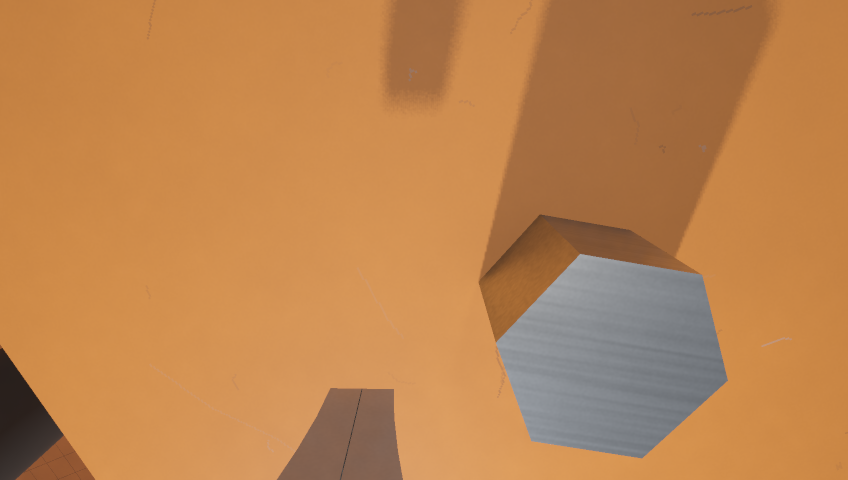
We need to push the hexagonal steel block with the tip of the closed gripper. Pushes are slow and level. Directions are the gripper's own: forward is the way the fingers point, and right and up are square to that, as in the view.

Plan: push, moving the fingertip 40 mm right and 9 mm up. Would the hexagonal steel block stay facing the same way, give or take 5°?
Yes

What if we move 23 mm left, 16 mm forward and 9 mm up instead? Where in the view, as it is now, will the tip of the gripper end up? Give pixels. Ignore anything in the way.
(277, 331)

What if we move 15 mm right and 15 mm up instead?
(430, 339)
